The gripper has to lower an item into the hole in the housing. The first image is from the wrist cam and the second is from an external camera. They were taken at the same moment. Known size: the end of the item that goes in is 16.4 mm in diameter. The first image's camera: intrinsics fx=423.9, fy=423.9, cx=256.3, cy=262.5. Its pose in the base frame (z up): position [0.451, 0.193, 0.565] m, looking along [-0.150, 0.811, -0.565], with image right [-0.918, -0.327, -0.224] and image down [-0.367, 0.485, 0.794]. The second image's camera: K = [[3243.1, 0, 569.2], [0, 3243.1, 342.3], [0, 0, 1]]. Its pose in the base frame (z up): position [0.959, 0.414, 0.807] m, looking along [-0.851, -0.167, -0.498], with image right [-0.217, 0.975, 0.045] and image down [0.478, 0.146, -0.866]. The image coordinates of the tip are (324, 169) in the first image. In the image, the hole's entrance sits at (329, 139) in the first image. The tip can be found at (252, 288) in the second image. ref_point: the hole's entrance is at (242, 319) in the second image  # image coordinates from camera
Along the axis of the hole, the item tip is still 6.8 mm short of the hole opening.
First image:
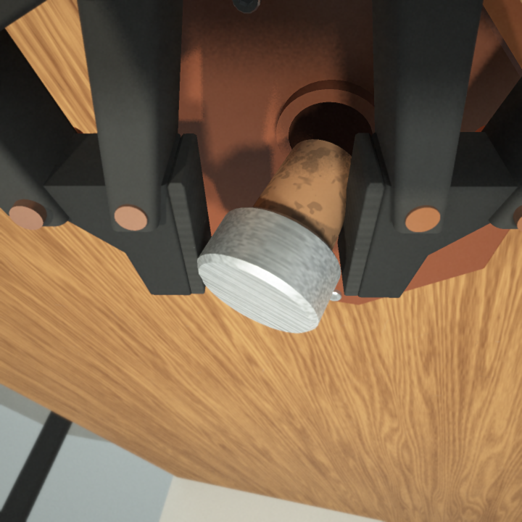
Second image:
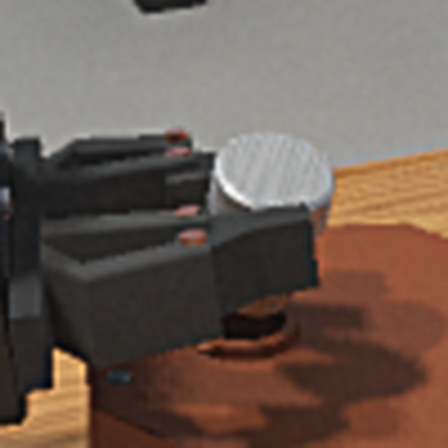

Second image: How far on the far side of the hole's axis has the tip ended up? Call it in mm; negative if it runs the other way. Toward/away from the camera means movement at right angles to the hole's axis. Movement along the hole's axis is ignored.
0.2
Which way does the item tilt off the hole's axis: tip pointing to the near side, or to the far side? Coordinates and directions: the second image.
far side
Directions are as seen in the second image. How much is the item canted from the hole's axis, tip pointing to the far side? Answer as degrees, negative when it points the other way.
14.1
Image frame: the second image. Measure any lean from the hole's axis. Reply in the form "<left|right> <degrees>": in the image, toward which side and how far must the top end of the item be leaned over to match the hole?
left 8.8
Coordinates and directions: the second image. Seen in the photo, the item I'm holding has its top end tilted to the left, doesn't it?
No
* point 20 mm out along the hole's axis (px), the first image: (315, 211)
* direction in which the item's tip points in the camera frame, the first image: [0.45, -0.80, 0.39]
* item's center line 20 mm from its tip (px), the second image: (267, 212)
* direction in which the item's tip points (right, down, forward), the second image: [-0.22, 0.71, 0.67]
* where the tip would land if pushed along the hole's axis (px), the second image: (252, 318)
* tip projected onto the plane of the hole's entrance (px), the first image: (329, 147)
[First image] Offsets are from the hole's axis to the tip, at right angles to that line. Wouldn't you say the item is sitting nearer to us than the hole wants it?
No
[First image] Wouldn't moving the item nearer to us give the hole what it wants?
Yes
